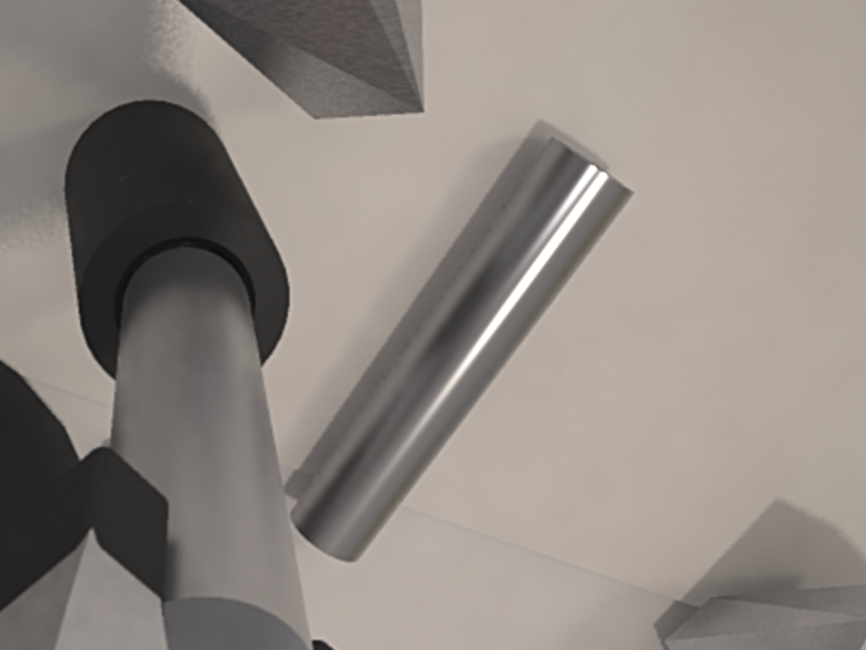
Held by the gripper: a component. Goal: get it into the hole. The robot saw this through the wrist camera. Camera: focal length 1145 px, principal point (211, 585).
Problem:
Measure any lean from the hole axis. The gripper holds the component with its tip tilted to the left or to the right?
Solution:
The tip is tilted to the right.
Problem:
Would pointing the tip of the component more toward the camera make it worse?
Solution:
No
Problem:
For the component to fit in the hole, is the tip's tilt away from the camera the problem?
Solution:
Yes
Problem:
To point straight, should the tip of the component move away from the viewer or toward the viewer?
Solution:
toward
